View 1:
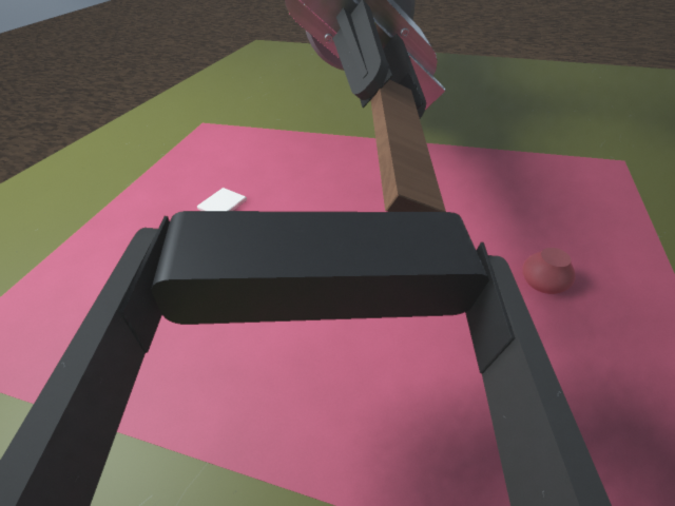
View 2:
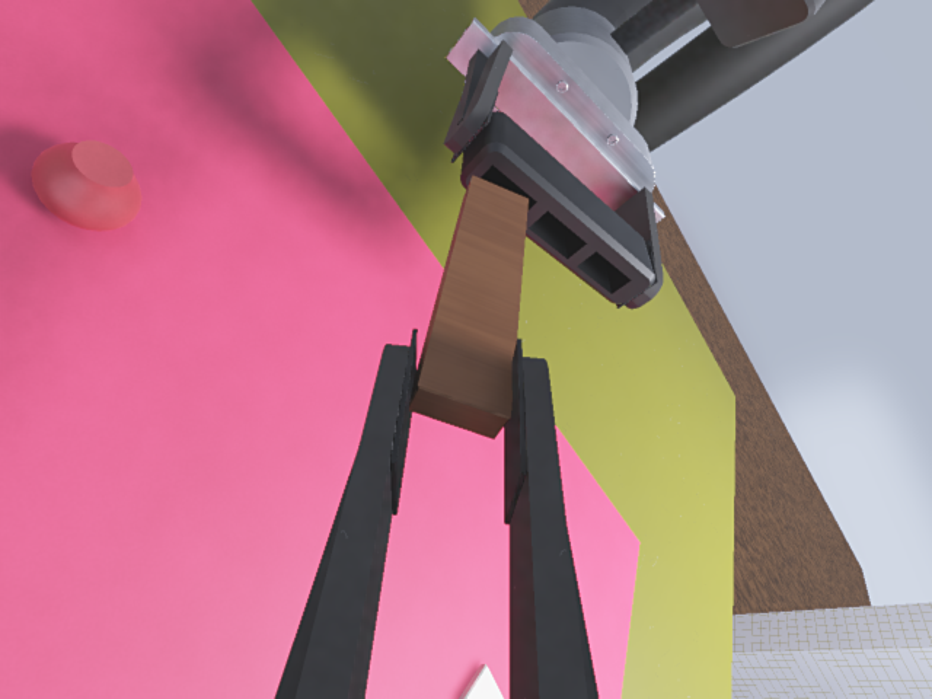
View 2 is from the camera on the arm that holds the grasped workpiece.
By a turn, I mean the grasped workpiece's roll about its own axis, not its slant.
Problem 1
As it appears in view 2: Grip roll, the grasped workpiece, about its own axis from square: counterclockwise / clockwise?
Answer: Clockwise

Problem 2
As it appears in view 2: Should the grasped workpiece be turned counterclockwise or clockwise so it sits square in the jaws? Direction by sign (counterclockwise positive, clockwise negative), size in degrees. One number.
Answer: 15.8

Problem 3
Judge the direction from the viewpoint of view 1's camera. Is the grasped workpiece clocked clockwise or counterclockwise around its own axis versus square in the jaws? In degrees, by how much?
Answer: 15.8 degrees counterclockwise
